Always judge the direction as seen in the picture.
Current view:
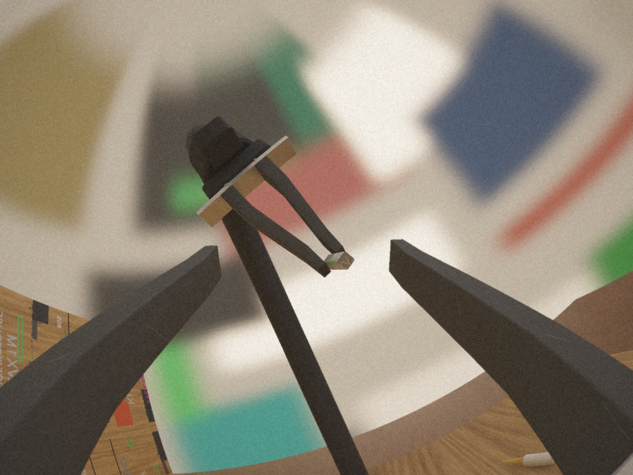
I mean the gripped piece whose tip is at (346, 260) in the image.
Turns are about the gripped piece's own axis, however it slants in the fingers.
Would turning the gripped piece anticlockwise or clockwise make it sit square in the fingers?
Clockwise
